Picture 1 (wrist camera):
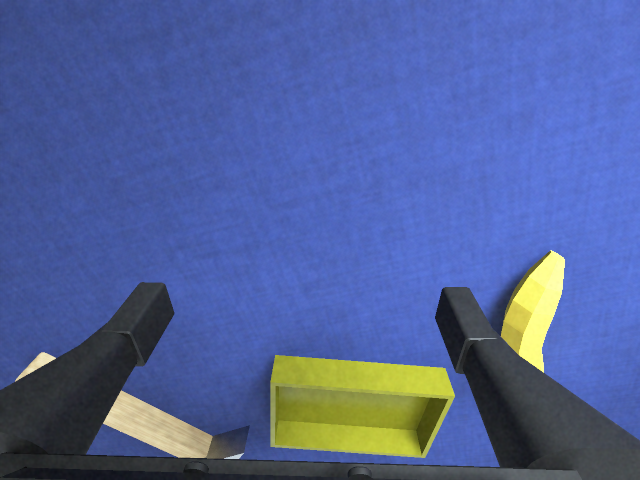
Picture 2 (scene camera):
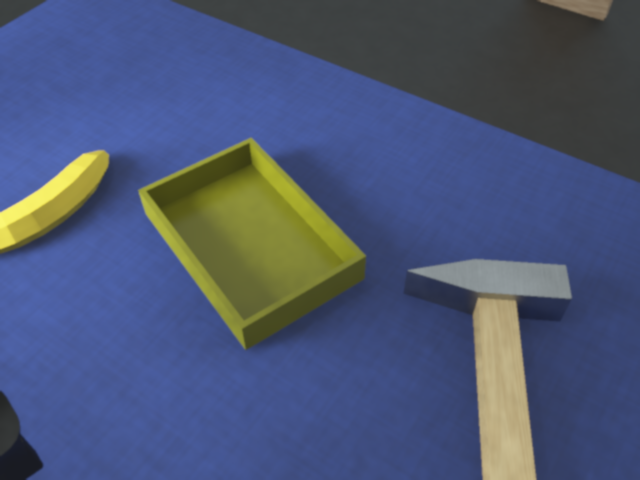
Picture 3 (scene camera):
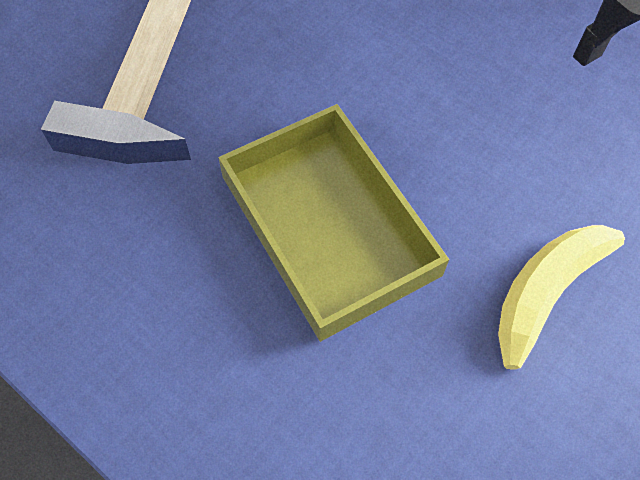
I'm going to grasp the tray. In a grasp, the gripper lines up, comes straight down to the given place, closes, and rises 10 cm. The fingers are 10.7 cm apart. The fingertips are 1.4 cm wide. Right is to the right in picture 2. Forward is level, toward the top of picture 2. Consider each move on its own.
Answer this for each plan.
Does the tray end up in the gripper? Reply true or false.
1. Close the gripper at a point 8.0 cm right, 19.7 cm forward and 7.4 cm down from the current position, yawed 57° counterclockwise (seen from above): false
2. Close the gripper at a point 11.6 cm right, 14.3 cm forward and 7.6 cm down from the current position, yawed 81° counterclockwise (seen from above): true
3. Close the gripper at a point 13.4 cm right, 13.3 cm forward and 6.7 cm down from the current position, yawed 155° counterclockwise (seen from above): false
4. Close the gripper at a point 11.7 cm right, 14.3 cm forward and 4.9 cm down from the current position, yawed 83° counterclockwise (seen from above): false
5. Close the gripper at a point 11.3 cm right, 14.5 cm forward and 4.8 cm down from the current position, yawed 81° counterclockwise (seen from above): false
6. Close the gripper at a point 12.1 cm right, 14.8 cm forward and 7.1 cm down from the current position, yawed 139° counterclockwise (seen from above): false
